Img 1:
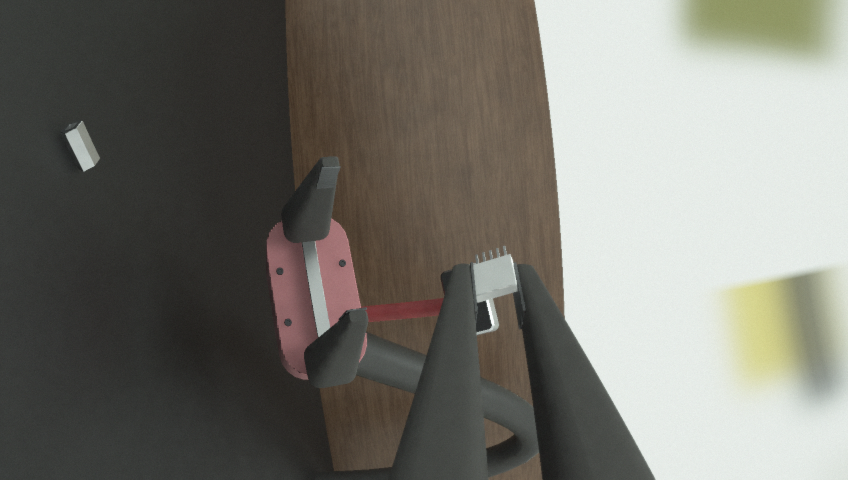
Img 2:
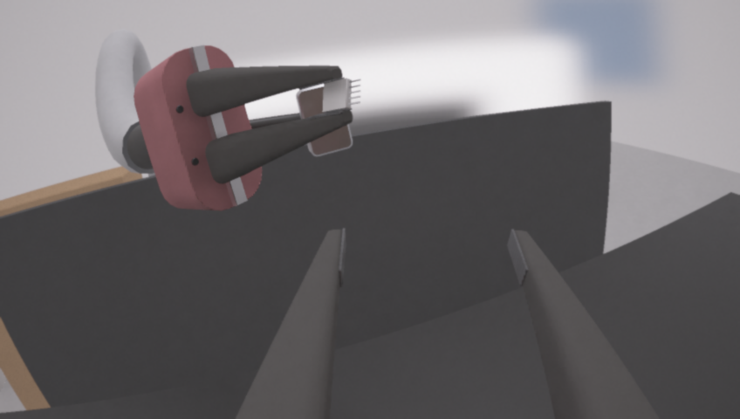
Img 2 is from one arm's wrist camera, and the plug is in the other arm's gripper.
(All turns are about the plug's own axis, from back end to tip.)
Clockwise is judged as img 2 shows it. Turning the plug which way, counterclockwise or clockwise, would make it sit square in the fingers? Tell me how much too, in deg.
23° counterclockwise

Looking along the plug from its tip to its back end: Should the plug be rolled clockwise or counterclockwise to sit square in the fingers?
Counterclockwise

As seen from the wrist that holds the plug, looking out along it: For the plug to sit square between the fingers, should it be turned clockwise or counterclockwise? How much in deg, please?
23° clockwise

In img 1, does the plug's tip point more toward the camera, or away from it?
Away

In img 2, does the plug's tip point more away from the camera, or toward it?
Toward
